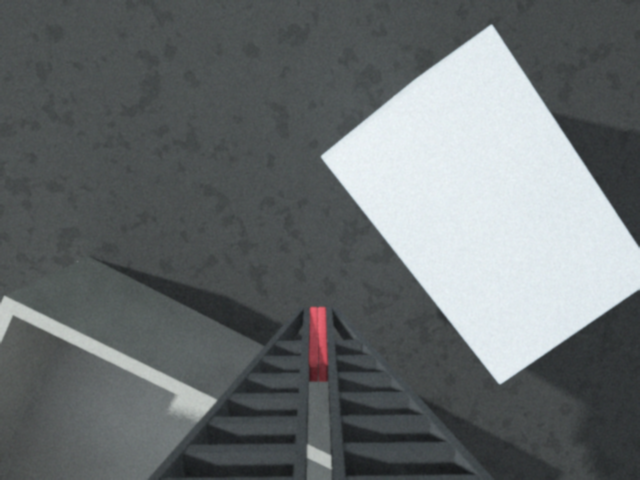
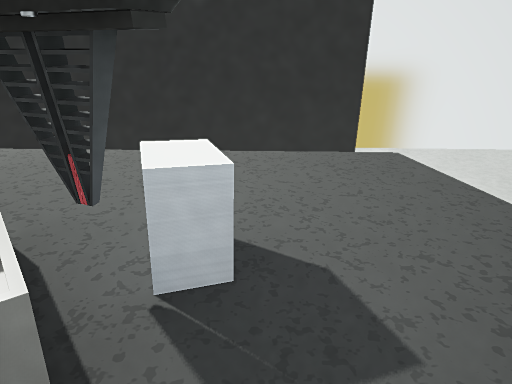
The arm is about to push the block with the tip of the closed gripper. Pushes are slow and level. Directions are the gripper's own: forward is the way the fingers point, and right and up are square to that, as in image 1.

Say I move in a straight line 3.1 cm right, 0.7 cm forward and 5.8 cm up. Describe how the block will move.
It slides, and turns clockwise by about 45° (seen from above).
